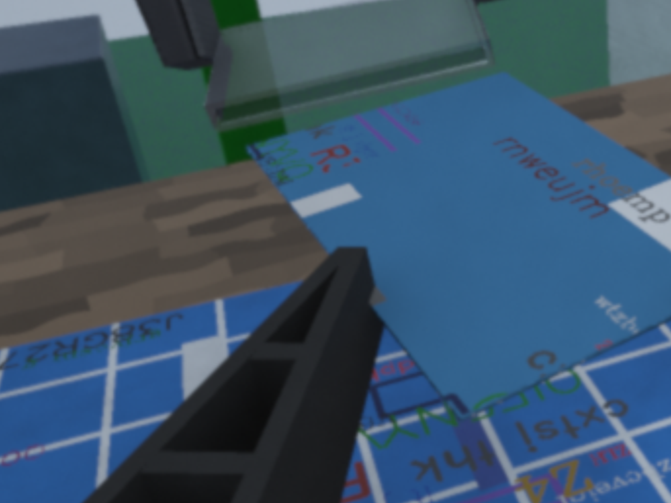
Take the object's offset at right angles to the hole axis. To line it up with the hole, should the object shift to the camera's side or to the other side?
the other side
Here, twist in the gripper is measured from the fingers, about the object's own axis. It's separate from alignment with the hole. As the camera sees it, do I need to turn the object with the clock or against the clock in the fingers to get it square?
with
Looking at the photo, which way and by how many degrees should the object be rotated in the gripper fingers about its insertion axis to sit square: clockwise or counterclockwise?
clockwise, 2°
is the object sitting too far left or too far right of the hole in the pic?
too far right
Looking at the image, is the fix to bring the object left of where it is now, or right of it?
The fix is to bring it left.
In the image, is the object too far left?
No
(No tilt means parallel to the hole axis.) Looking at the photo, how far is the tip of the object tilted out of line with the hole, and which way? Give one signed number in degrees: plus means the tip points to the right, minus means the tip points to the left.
-20°
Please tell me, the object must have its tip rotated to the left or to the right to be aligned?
To the right.
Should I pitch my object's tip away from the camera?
No.
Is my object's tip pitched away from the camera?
Yes.
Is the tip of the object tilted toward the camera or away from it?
away
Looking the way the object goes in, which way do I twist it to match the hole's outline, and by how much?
Counterclockwise, 7°
